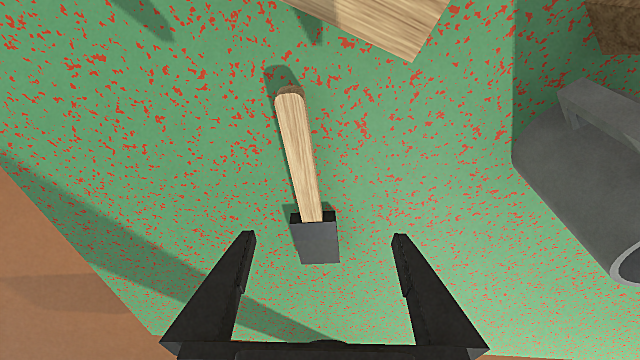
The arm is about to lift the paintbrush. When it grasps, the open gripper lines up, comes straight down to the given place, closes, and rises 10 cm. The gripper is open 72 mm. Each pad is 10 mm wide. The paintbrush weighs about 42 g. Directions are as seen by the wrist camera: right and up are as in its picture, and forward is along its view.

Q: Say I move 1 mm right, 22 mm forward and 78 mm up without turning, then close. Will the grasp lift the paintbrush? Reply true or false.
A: true
